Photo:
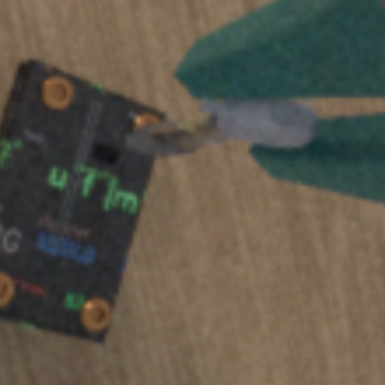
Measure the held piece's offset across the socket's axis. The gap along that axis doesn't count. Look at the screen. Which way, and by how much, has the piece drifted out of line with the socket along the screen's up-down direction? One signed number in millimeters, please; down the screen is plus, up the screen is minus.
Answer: -2 mm

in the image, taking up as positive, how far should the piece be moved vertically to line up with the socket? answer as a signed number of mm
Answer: -2 mm

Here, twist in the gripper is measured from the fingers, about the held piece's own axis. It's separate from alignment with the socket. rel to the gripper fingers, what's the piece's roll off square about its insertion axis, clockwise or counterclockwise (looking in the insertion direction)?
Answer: counterclockwise

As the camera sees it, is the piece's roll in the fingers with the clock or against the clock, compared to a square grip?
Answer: against the clock

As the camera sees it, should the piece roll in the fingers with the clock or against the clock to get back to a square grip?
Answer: with the clock

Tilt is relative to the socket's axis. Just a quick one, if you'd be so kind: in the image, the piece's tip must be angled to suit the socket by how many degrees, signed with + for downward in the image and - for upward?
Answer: -3°

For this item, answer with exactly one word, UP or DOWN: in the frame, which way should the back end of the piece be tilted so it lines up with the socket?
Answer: DOWN

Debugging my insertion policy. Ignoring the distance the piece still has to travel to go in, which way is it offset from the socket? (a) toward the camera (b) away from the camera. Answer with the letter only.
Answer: b

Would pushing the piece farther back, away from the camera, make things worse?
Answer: Yes

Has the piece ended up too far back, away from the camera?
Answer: Yes

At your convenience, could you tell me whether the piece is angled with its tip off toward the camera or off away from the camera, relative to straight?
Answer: Away
